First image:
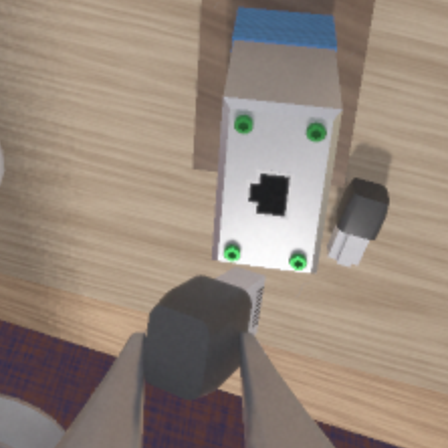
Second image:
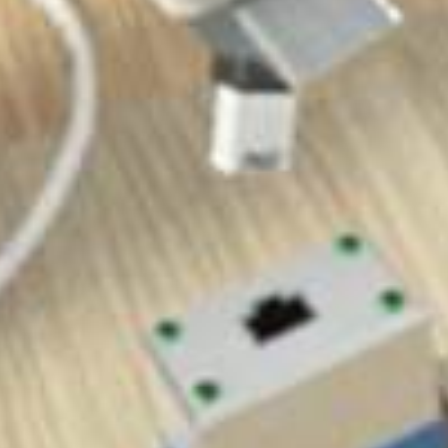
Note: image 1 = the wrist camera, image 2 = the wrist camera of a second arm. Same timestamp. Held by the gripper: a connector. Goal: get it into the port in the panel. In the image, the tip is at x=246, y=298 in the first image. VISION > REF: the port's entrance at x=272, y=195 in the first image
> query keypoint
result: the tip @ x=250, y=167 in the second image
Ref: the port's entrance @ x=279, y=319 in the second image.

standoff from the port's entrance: 37 mm
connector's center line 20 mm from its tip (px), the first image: x=205, y=329
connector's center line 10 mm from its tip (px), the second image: x=255, y=113
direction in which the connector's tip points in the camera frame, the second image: [-0.13, 0.90, 0.43]

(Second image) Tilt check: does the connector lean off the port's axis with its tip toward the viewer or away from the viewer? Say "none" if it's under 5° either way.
toward
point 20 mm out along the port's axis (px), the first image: x=270, y=250
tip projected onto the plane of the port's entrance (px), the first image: x=255, y=188
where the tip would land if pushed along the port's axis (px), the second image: x=275, y=300

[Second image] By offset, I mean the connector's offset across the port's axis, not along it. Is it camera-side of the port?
No.

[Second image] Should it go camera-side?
Yes.

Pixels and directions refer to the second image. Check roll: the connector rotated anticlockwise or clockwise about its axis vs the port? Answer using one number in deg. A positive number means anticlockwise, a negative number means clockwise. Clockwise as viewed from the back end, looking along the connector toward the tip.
1

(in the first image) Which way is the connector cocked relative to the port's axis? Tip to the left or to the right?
right

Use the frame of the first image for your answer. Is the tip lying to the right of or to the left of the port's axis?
left

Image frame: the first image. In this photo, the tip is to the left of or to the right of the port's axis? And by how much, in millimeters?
4 mm left

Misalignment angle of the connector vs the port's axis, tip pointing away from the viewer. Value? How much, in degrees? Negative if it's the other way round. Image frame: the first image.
27

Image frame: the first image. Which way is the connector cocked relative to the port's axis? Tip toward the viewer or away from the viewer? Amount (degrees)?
27° away
